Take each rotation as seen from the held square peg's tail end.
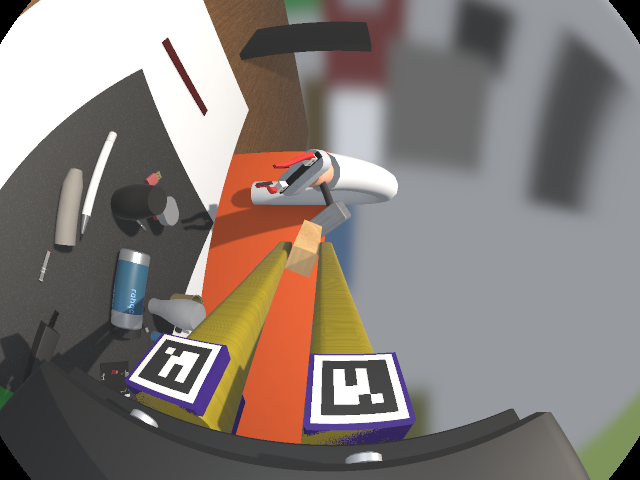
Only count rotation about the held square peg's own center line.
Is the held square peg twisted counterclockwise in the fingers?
No
